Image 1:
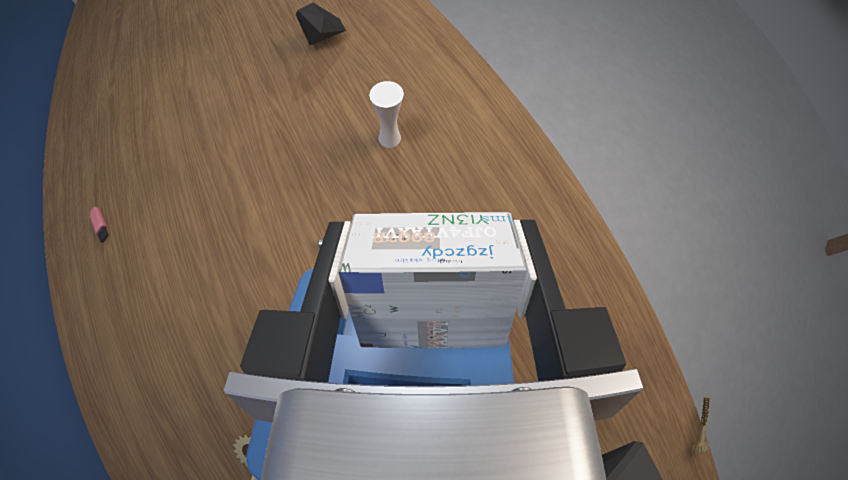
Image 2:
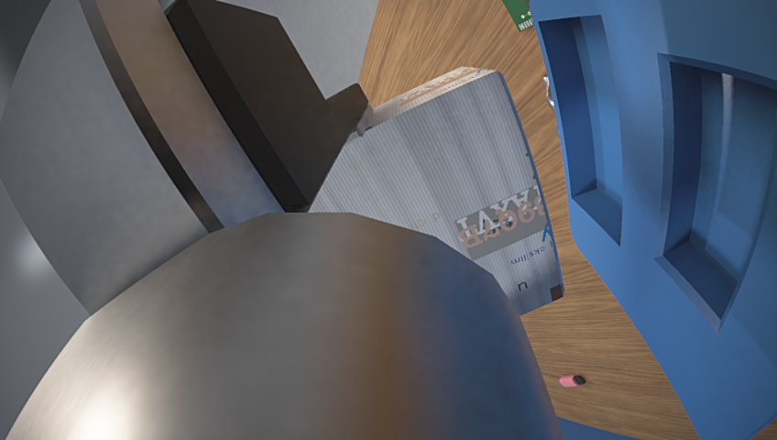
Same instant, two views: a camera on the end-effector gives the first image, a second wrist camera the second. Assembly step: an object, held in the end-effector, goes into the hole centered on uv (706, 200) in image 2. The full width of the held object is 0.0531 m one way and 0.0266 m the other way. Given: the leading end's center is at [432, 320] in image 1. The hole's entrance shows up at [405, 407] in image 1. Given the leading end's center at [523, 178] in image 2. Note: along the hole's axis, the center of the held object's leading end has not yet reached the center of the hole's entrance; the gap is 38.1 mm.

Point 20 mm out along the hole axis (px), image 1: [407, 390]
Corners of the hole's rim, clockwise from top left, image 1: [348, 373], [466, 382], [468, 440], [339, 430]
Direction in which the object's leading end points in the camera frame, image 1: [0.02, 0.75, 0.66]
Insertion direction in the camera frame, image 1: [-0.08, 0.74, 0.67]
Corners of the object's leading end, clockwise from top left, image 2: [468, 68], [502, 73], [564, 290], [530, 236]
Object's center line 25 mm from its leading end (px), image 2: [423, 222]
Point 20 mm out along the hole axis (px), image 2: [646, 230]
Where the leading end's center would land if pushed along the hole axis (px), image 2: [647, 135]
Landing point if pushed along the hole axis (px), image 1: [424, 365]

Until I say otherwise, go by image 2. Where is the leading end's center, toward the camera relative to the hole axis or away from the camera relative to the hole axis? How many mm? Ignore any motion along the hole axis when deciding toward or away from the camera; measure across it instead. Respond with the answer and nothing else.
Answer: Away, 14 mm

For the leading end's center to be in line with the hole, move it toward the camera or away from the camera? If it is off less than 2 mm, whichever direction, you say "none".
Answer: Toward

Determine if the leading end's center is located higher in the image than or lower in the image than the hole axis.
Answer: Higher

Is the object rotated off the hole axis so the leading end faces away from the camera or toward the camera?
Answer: Toward

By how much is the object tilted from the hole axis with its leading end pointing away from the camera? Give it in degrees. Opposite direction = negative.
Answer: -4

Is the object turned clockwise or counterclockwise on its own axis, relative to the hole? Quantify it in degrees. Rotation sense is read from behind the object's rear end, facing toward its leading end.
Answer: Counterclockwise, 1°

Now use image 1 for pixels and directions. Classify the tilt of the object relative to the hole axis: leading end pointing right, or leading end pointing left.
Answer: Right
